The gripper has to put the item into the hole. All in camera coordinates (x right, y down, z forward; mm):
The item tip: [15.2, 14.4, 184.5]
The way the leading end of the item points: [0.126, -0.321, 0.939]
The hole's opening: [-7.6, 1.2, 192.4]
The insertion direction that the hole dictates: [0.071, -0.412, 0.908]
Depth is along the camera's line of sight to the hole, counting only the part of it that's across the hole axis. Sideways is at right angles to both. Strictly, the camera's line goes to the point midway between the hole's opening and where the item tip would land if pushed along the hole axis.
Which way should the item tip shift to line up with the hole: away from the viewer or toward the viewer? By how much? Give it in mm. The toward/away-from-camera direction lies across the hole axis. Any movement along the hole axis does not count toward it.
6.4 mm toward
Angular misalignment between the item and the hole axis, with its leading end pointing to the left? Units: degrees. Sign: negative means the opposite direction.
-4
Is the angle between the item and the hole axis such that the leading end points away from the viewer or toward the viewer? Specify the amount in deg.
5 degrees away
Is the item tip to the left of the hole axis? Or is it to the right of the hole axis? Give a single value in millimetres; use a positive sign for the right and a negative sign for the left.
24.3
